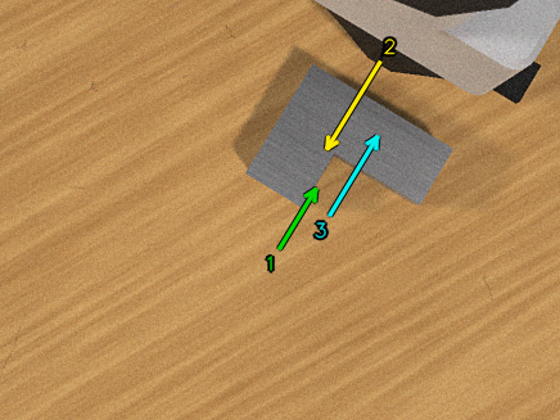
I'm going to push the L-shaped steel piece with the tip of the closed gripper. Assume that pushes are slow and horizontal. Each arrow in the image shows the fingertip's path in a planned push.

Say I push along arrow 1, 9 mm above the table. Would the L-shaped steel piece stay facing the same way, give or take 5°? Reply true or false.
true
